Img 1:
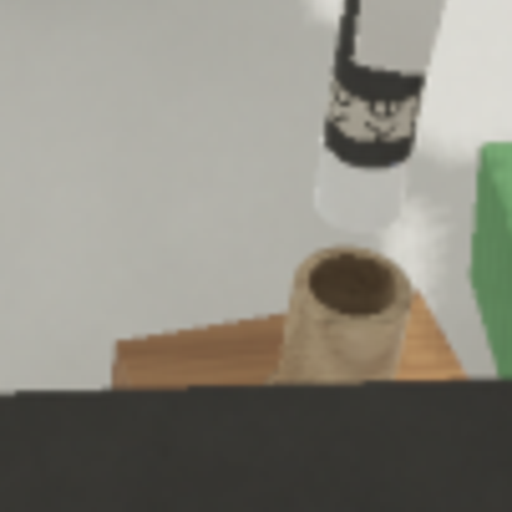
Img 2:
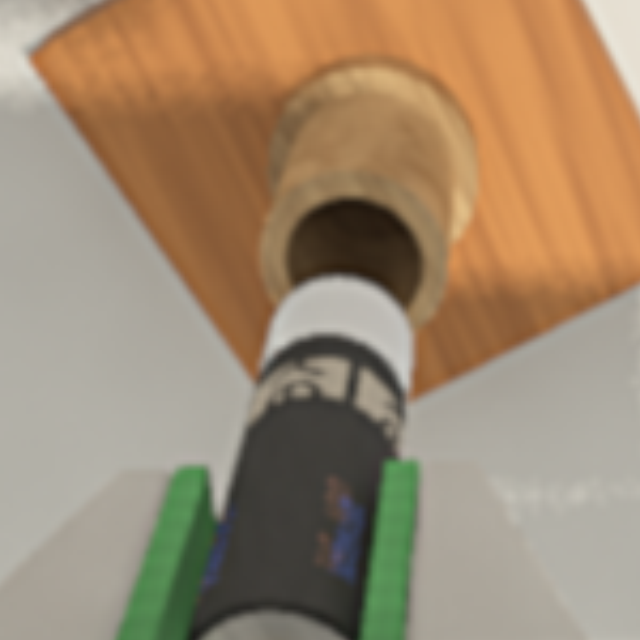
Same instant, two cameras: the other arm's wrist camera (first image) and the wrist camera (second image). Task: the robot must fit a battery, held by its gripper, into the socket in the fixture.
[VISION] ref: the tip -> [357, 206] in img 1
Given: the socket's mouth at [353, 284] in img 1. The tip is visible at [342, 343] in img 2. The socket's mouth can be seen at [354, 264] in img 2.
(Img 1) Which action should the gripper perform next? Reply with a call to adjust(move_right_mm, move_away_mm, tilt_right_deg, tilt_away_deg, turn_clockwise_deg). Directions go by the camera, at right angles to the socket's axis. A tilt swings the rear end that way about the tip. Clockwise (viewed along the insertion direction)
adjust(1.3, 0.0, 1, 0, 0)
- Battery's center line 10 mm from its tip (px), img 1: [368, 140]
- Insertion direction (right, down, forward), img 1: [-0.06, 0.68, 0.73]
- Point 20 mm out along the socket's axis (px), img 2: [332, 369]
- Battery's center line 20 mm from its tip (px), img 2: [317, 471]
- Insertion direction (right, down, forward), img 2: [-0.02, -0.57, 0.82]
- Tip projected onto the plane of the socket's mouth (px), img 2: [355, 280]
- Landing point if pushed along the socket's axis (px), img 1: [343, 282]
